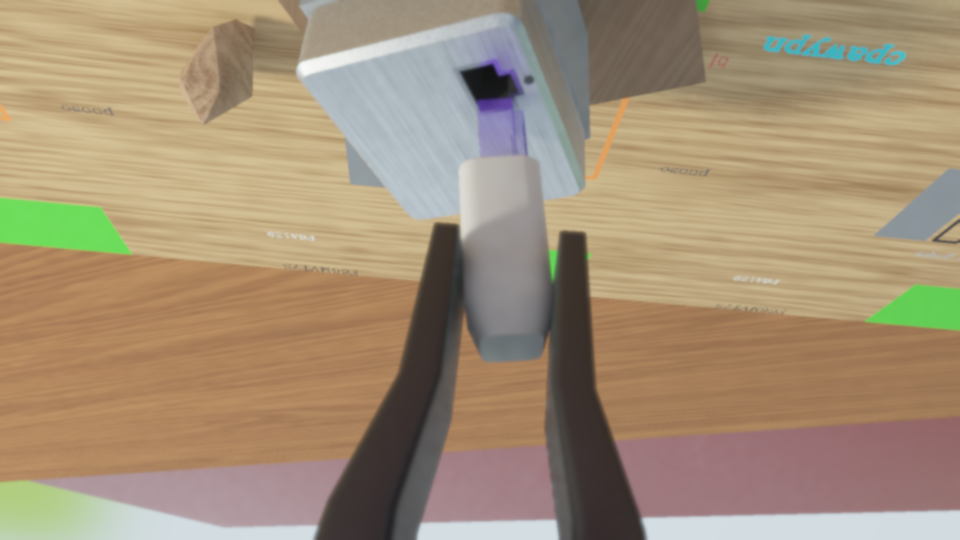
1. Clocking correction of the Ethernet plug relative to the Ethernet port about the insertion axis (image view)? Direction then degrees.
CCW 18 deg

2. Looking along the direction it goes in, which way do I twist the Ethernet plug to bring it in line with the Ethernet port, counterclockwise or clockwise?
Twist it 18° counterclockwise.

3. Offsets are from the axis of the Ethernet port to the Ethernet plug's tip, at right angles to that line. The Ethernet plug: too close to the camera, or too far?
Too far

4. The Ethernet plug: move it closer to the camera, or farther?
Closer

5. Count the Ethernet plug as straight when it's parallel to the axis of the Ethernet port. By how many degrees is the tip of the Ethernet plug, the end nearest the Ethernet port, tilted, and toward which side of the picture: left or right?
6° to the left

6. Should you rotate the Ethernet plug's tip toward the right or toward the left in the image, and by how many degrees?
Toward the right, 6°

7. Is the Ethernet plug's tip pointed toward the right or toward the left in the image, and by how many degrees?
Toward the left, 6°

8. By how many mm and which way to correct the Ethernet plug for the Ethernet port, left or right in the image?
2.0 mm left

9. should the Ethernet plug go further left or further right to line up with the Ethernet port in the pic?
further left

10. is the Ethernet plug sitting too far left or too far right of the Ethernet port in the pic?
too far right
